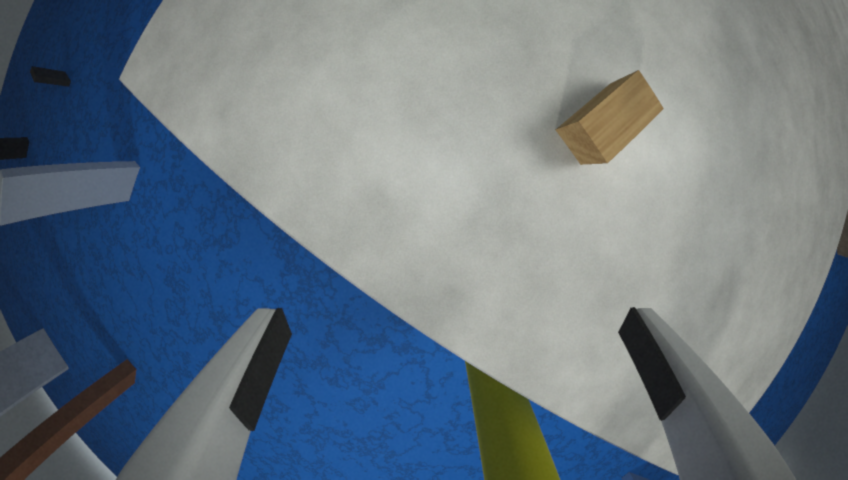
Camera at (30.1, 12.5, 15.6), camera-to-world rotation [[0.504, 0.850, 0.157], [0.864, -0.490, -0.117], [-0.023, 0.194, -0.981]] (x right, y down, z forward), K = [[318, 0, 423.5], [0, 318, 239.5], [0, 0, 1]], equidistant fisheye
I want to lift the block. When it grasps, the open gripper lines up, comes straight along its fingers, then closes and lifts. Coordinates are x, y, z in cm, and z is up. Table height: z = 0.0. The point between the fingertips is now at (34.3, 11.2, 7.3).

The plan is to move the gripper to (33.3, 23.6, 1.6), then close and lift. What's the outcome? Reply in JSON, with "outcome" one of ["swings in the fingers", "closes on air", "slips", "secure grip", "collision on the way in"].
{"outcome": "secure grip"}
